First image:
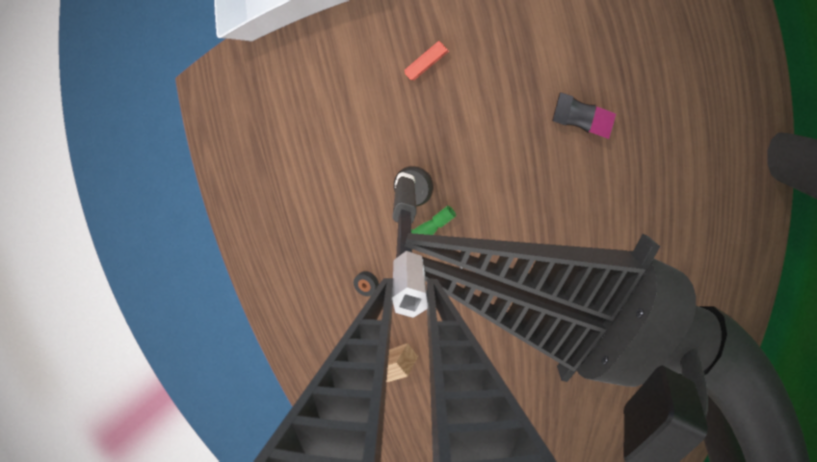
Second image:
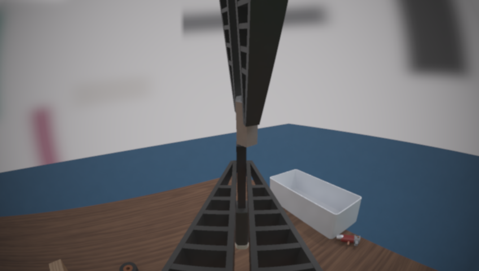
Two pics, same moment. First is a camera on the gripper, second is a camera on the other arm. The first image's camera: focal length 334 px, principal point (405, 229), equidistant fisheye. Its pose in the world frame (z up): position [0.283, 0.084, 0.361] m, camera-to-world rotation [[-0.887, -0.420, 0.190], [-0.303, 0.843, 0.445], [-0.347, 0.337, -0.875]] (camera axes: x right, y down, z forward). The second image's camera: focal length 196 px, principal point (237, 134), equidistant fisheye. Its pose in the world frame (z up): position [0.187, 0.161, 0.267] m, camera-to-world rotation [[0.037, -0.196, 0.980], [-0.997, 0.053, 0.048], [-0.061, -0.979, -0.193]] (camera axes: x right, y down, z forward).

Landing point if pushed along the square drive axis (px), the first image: (409, 262)
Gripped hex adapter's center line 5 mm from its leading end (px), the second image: (247, 133)
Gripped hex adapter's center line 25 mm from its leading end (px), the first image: (410, 299)
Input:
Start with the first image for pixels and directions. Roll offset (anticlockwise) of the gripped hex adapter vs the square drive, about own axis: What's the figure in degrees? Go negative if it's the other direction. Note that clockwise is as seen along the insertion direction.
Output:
-3
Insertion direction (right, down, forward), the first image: [0.00, -0.42, 0.91]
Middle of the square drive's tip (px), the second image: (241, 142)
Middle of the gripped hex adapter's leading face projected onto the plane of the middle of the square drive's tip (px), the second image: (247, 143)
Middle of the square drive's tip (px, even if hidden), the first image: (403, 268)
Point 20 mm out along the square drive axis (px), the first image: (403, 294)
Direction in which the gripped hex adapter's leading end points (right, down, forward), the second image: [0.02, 0.85, 0.53]
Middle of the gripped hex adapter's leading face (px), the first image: (409, 264)
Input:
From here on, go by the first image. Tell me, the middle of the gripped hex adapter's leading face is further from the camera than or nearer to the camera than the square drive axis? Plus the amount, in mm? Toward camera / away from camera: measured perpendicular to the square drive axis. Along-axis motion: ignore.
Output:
Nearer, 2.9 mm
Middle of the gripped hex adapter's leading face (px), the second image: (247, 141)
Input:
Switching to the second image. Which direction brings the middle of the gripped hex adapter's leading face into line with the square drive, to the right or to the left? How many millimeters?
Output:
Left, 3.5 mm
